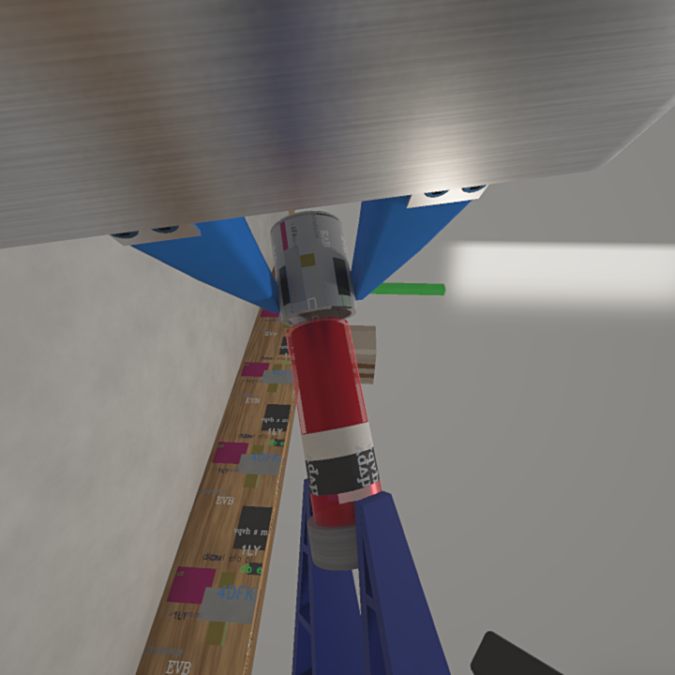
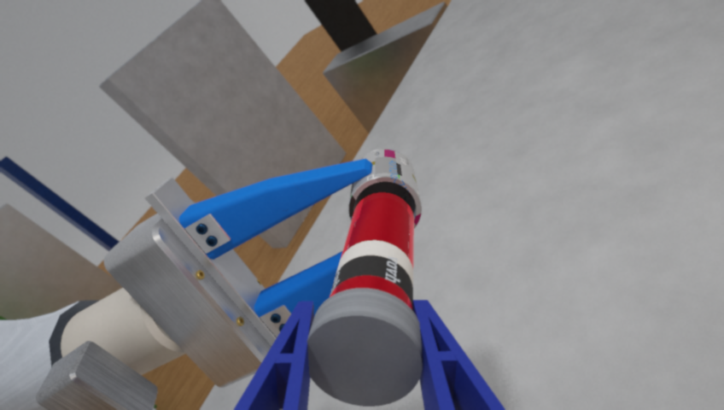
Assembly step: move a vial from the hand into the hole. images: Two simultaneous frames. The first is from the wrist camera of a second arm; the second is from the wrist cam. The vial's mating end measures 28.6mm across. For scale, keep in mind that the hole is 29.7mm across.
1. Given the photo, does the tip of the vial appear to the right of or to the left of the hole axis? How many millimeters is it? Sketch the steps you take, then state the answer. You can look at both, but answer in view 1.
Leading end at [317, 326], hole at [319, 317]
Gap along the axis ≈ 4.3 mm
Pushed straight in, it lands at [315, 317]
Its miss has a component of 4.1 px to the left
Scale that way ≈ 2.2 px/mm
Offset = 4.1 / 2.2 = 1.9 mm
Answer: left, 1.9 mm
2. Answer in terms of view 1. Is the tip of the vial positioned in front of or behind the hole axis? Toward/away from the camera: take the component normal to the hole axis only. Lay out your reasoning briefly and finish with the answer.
View 1: leading end at [317, 326], hole at [319, 317]
View 2: leading end at [383, 219], hole at [385, 210]
Let g be the gap along the axis, d the offset away from view 1's camera, and s the offset to the right in view 1
s ≈ -1.8 mm
In view 1 it looks 3.8 mm out along the axis: 0.98 g + 0.22 d = 3.8
In view 2 it looks -0.9 mm across the axis (right is positive): 0.88 d - 0.47 s = -0.9
Solving: g = 4.3 mm, d = -2.0 mm
Answer: in front
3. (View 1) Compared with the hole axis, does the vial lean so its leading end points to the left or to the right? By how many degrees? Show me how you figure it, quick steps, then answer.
Leading end at [317, 326]
50 mm back along its center line: [337, 440]
If it were straight, that would be at [333, 440]
The difference has a component of 3.1 px to the right
At about 2.37 px/mm, that's 3.1 / 2.37 = 1.3 mm
Its back end leans asin(1.3 / 50) = 1° that way, so its leading end points to the left
Answer: left, 1°
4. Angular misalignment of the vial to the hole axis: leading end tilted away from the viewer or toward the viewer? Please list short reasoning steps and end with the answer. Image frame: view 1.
If it were straight, the vial would be seen about 79° from end-on
It's seen about 74° from end-on
Its back end leans 79 - 74 = 5° toward the viewer, so its leading end points away from the viewer
Answer: away
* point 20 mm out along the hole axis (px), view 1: [326, 360]
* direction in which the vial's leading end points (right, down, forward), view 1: [-0.18, -0.96, 0.23]
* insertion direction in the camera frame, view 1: [-0.15, -0.98, 0.15]
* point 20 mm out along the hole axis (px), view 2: [385, 230]
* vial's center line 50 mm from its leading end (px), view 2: [374, 281]
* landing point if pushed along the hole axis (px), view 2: [383, 215]
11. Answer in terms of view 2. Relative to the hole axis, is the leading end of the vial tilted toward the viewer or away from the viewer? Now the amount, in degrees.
toward, 1°
